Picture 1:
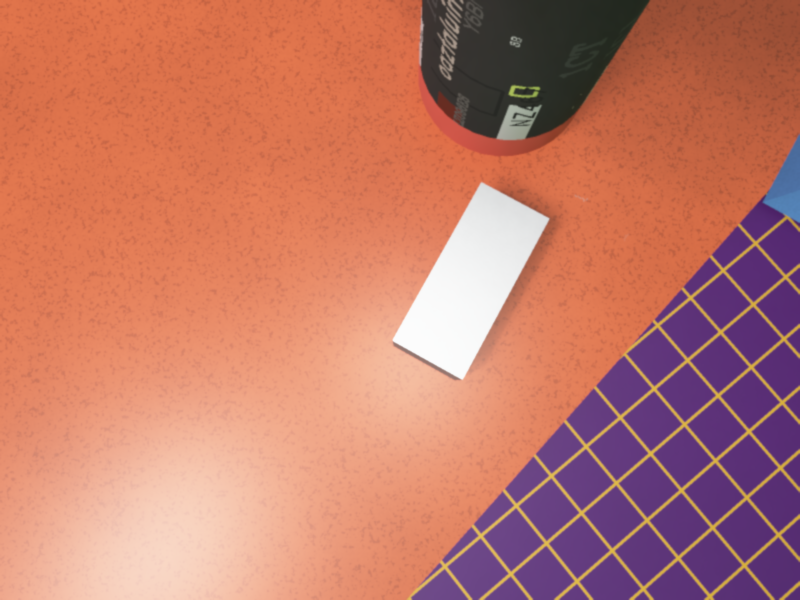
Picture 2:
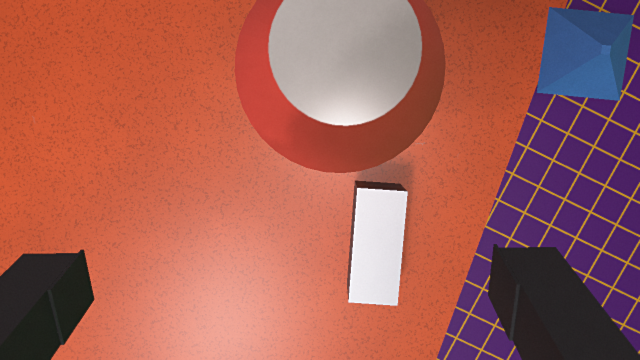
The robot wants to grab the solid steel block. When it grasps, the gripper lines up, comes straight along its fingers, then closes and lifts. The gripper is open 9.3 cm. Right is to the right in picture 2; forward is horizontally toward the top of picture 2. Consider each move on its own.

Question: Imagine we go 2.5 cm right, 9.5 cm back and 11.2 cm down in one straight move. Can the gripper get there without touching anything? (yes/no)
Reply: yes

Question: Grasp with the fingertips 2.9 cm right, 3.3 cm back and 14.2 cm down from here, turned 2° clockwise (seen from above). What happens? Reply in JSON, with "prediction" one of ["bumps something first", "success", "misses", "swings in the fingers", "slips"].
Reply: {"prediction": "success"}

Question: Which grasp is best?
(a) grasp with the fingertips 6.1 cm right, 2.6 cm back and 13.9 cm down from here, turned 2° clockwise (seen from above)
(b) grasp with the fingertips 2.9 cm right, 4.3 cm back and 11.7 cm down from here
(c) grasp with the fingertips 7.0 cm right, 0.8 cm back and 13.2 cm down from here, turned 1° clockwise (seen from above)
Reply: (a)

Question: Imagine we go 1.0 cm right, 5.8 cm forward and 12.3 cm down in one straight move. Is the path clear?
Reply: No.

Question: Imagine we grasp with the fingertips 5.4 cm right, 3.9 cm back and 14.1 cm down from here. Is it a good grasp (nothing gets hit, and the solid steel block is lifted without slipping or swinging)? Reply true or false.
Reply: true

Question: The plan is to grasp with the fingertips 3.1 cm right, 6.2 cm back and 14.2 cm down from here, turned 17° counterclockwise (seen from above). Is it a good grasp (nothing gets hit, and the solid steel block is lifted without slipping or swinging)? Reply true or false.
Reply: false

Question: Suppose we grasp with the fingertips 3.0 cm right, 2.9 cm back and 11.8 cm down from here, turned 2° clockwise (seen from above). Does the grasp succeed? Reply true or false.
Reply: false

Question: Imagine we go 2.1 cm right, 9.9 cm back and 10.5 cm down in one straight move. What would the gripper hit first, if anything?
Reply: Nothing

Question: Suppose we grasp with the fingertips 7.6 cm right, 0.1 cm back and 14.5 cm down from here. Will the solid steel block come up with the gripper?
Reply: No.
